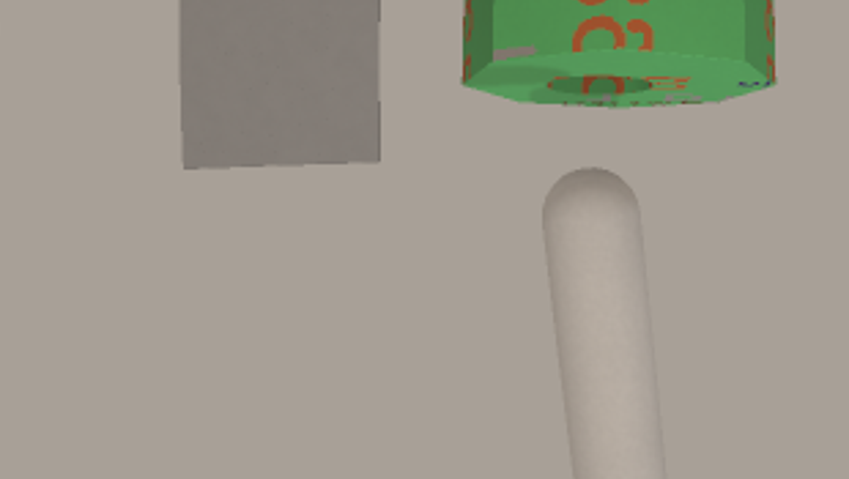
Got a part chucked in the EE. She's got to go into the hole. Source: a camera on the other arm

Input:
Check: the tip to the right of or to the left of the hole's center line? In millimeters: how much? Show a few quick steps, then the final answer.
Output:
Tip at (585, 168), hole at (599, 85)
Gap along the axis ≈ 10.6 mm
Pushed straight in, it lands at (586, 75)
Its miss has a component of 13.7 px left
Scale that way ≈ 8.63 px/mm
Offset = 13.7 / 8.63 = 1.6 mm
=> 1.6 mm left
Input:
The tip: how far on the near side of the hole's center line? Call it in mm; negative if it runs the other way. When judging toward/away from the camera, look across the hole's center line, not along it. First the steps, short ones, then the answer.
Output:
Tip at (585, 168), hole at (599, 85)
Gap along the axis ≈ 10.6 mm
Pushed straight in, it lands at (586, 75)
Its miss has a component of 9.7 px to the near side
Scale that way ≈ 1.59 px/mm
Offset = 9.7 / 1.59 = 6.1 mm
=> 6.1
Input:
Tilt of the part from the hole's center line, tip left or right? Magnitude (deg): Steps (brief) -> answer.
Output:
Tip at (585, 168)
30 mm back along its center line: (614, 425)
If it were straight, that would be at (586, 434)
The difference has a component of 28.0 px right
At about 8.68 px/mm, that's 28.0 / 8.68 = 3.2 mm
Its rear end leans asin(3.2 / 30) = 6° that way, so its tip points left
=> 6° left
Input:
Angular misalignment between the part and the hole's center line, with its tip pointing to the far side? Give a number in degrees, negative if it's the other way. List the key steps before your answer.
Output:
If it were straight, the part would be seen about 85° from end-on
It's seen about 92° from end-on
Its rear end leans 92 - 85 = 7° to the far side, so its tip points to the near side
=> -7
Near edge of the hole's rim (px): (600, 75)
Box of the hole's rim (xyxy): [546, 75, 653, 94]
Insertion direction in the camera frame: [0.00, -1.00, -0.05]
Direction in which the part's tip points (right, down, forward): [-0.10, -0.98, -0.17]
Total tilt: 9°
